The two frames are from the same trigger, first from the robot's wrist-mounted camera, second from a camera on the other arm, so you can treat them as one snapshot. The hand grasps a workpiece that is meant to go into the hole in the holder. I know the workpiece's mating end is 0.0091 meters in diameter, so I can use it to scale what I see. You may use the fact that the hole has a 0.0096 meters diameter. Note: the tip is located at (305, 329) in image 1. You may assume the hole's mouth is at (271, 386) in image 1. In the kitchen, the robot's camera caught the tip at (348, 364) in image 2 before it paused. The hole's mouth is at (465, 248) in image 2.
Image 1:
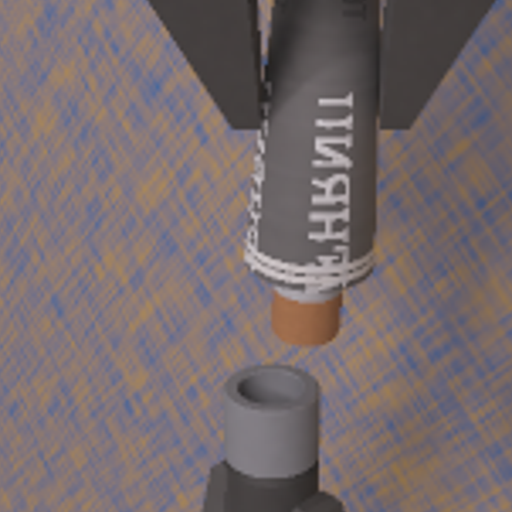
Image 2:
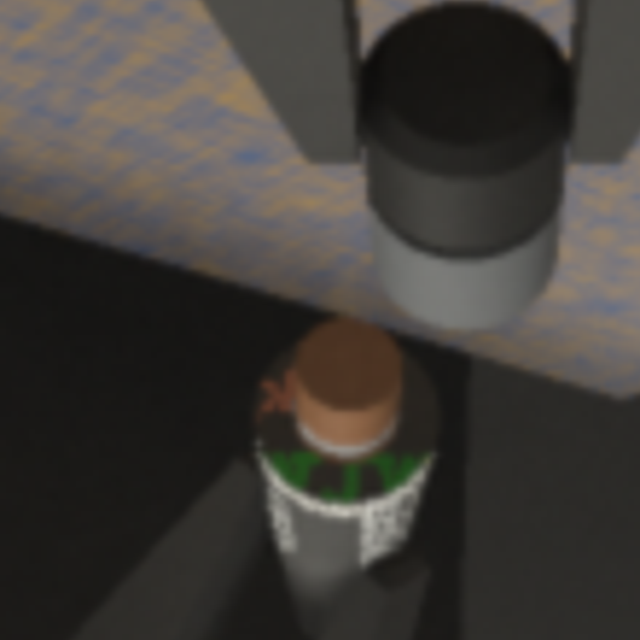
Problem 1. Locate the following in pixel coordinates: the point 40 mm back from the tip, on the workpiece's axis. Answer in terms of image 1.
(325, 33)

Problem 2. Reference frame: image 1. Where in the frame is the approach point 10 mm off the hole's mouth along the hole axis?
(270, 325)

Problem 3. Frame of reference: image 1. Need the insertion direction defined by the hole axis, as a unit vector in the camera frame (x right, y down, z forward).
[-0.03, 0.90, 0.44]

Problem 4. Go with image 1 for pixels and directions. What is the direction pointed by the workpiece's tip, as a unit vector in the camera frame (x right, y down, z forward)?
[-0.08, 0.87, 0.50]

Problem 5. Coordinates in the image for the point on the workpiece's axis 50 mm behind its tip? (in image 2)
(339, 567)

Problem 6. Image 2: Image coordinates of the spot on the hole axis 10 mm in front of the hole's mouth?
(465, 306)

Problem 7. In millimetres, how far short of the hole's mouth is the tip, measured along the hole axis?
14.2 mm

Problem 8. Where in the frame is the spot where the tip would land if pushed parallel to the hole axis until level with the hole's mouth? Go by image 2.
(338, 286)

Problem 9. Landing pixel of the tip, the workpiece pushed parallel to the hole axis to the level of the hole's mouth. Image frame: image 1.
(304, 420)

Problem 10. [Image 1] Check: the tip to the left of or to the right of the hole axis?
Right

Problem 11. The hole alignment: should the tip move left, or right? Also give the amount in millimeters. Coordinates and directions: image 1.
Left, 4.7 mm

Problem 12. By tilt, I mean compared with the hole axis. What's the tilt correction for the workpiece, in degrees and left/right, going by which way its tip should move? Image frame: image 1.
3° right

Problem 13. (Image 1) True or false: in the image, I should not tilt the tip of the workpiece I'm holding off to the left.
True

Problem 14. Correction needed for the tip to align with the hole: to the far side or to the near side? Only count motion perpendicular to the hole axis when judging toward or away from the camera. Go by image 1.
Far side

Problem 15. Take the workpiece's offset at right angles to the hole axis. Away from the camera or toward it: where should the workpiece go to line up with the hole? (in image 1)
Away from it

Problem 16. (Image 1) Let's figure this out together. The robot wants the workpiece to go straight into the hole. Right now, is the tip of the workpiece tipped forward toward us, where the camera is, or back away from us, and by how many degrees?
Back away from us, 4 degrees.

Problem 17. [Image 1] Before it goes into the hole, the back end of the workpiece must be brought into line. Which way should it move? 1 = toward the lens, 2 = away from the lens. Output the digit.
2

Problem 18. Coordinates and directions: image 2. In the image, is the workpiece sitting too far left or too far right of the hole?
Left

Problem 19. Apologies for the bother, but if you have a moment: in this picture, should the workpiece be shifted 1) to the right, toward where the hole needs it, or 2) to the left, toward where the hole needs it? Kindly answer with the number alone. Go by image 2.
1
